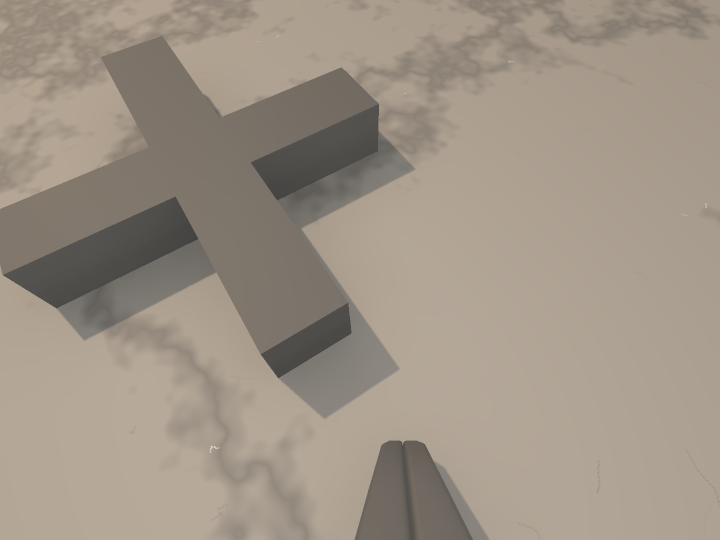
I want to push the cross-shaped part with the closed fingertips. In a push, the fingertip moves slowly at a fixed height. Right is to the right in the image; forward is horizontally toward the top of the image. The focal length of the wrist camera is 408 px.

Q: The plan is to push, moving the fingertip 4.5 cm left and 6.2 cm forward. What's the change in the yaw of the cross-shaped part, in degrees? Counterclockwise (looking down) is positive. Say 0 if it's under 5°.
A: 0

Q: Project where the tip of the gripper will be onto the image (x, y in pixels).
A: (272, 269)

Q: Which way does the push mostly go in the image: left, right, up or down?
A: up
